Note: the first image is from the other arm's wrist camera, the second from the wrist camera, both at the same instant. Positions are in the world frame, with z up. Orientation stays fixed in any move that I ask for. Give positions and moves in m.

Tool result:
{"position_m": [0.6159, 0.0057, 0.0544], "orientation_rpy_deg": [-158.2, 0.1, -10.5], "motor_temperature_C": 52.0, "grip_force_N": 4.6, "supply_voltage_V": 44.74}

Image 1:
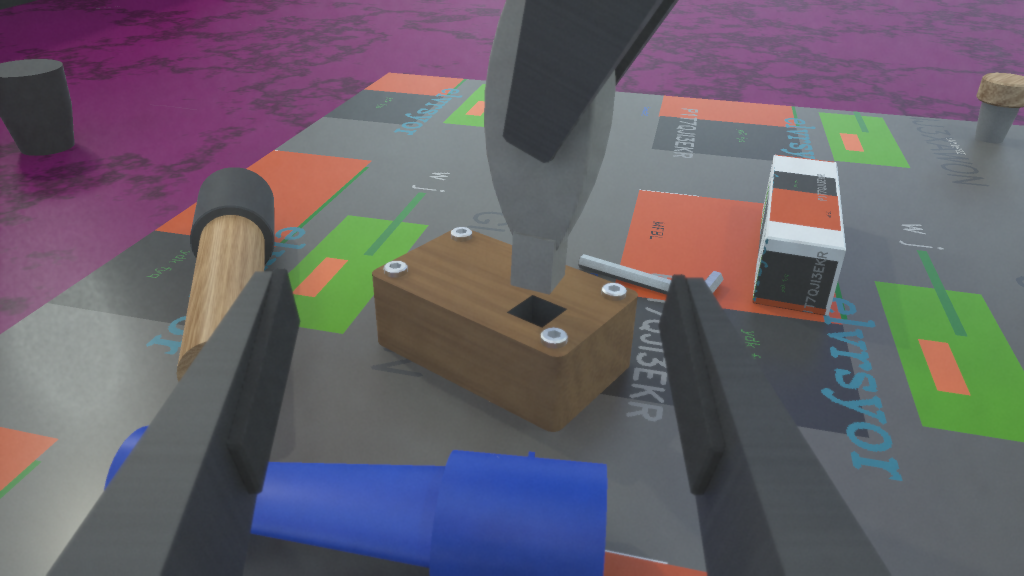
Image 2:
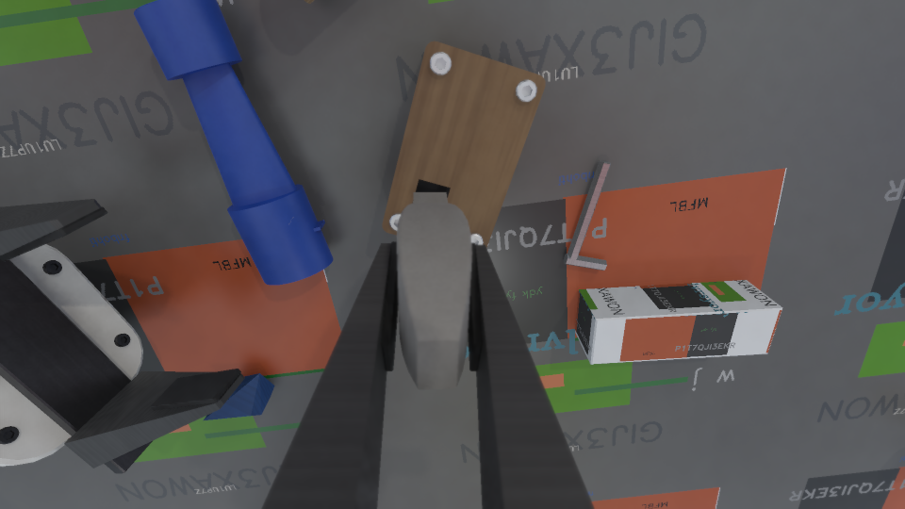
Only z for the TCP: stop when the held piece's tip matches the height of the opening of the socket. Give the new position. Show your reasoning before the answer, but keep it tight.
Now at [0.6159, 0.0057, 0.0544]
Move by [0.0000, 0.0000, -0.0088]
x: 0.6159 + 0.0000 = 0.6159
y: 0.0057 + 0.0000 = 0.0057
z: 0.0544 - 0.0088 = 0.0456
Answer: [0.6159, 0.0057, 0.0456]
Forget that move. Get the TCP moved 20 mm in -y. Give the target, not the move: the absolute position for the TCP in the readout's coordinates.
[0.6159, -0.0143, 0.0544]
